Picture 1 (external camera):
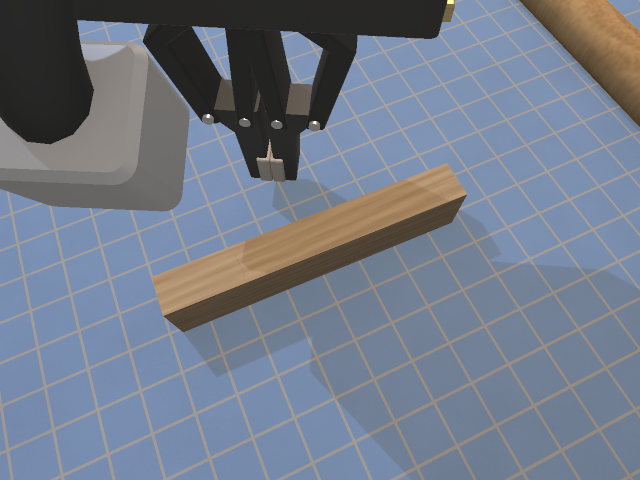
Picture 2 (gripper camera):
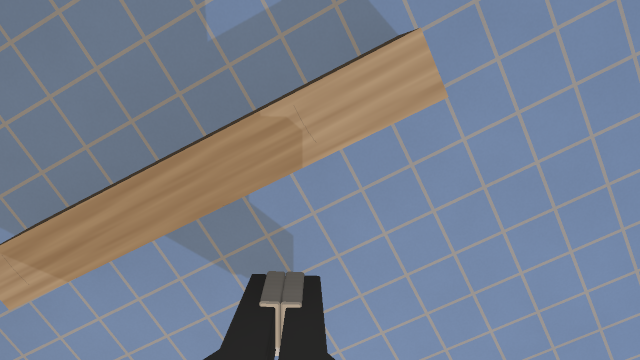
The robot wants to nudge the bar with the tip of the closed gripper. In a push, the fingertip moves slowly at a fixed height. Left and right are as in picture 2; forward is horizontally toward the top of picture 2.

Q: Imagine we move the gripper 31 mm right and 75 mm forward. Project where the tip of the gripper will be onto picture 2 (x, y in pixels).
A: (391, 59)

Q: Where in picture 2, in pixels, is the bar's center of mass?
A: (206, 171)

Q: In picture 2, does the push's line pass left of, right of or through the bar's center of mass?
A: Right of it

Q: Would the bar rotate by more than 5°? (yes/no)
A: yes
